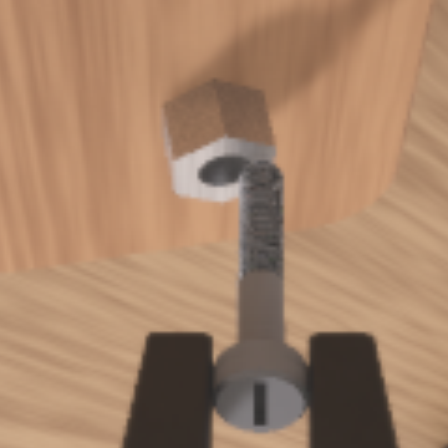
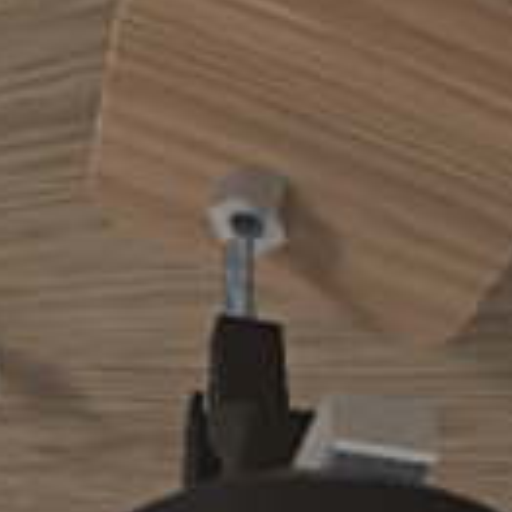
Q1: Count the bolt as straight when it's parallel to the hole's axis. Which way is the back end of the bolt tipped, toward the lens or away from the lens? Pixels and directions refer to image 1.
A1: Toward the lens

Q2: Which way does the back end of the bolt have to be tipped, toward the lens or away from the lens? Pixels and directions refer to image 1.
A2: Away from the lens

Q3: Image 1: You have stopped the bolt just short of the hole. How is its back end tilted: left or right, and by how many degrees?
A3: Left, 9°

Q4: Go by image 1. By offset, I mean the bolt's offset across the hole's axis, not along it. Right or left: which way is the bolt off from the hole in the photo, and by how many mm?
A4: Right, 3.9 mm
